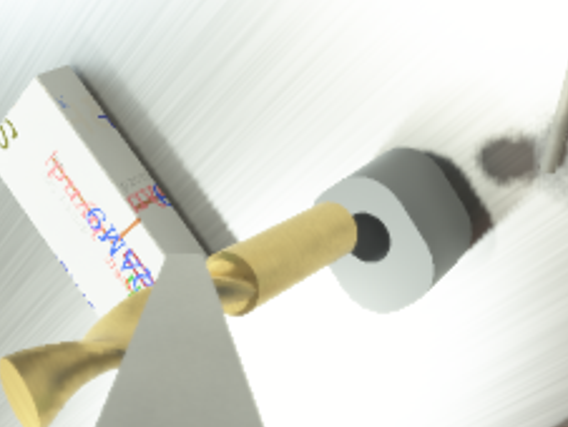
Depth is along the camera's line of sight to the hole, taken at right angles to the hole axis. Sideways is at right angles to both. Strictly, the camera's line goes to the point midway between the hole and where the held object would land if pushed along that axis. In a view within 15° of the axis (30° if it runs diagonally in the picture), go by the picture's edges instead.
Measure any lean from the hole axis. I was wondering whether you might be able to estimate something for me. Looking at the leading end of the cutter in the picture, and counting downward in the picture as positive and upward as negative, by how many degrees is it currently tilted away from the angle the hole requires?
+4°
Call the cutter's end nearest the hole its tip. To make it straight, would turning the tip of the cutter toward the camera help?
Yes
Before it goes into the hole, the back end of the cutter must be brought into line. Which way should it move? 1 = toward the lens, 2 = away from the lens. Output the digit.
2
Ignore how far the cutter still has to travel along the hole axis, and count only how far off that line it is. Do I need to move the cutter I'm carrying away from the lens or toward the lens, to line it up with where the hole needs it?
I need to move it away from the lens.
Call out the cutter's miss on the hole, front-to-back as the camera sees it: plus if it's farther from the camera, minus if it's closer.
-17 mm
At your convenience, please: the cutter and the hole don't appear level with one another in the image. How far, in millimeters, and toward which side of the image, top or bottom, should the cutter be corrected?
Toward the bottom, 6 mm
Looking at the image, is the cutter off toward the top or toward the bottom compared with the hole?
It's off toward the top of the image.
